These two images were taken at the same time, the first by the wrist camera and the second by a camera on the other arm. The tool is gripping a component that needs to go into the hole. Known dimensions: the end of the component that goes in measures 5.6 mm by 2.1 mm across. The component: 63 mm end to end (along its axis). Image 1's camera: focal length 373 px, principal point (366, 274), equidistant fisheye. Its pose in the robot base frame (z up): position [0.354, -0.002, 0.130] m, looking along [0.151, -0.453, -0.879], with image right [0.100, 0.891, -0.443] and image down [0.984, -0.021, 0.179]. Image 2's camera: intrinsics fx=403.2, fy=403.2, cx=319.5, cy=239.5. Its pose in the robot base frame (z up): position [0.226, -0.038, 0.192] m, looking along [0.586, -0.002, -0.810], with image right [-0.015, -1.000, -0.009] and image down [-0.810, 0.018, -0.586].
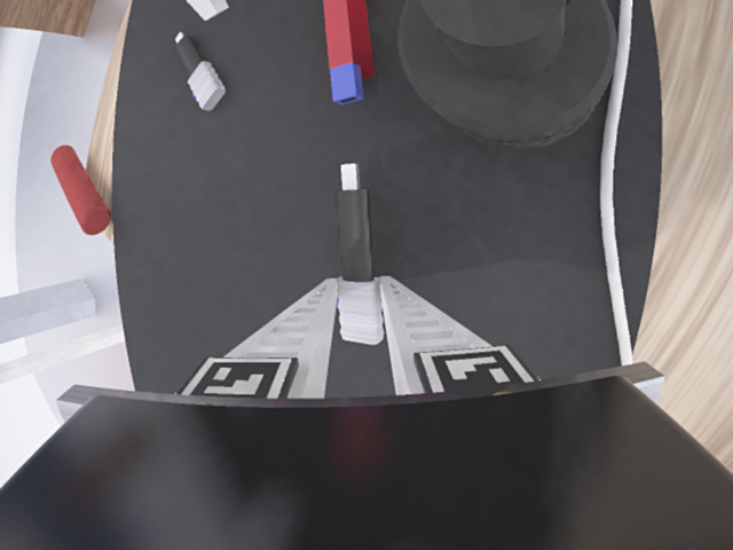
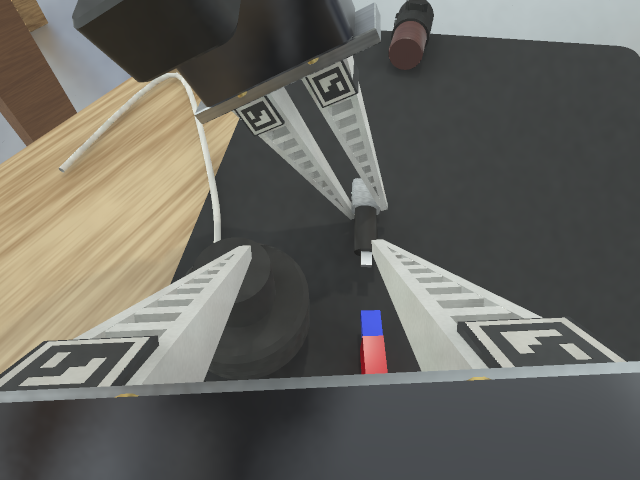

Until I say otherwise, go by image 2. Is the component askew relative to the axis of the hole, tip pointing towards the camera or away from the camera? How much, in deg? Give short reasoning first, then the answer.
Tip at (366, 265)
50 mm back along its center line: (365, 198)
If it were straight, that would be at (359, 192)
The difference has a component of 5.5 px away from the camera
At about 1.15 px/mm, that's 5.5 / 1.15 = 4.8 mm
Its rear end leans asin(4.8 / 50) = 6° that way, so its tip points towards the camera
Final answer: towards, 6°
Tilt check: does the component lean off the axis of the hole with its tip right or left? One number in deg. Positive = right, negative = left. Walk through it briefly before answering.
Tip at (366, 265)
50 mm back along its center line: (365, 198)
If it were straight, that would be at (359, 192)
The difference has a component of 5.9 px right
At about 1.72 px/mm, that's 5.9 / 1.72 = 3.4 mm
Its rear end leans asin(3.4 / 50) = 4° that way, so its tip points left
Final answer: -4
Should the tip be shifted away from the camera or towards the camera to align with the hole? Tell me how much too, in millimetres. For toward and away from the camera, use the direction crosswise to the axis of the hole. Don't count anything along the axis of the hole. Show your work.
Image 2: tip at (366, 265), hole at (369, 312)
Image 1: tip at (349, 164), hole at (348, 99)
Let g be the gap along the axis, d the offset away from image 2's camera, and s the offset to the right in image 2
s ≈ 0.5 mm
In image 2 it looks 23.5 mm out along the axis: 0.9 g - 0.43 d = 23.5
In image 1 it looks 21.8 mm out along the axis: 0.95 g + 0.3 d + 0.11 s = 21.8
Solving: g = 24.2 mm, d = -4.1 mm
Final answer: away, 4.1 mm
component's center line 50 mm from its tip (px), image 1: (359, 305)
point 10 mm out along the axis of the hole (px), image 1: (351, 126)
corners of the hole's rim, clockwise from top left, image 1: (339, 101), (354, 97), (357, 98), (342, 102)
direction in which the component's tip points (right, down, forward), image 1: [-0.07, -0.96, -0.26]
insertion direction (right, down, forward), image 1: [-0.10, -0.98, -0.15]
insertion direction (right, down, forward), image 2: [0.02, 0.81, -0.59]
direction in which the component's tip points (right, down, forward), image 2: [-0.07, 0.76, -0.65]
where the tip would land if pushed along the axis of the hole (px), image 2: (370, 309)
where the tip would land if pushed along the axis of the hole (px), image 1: (343, 97)
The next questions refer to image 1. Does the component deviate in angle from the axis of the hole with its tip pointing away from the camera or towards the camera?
towards
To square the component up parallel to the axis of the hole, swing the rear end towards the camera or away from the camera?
towards
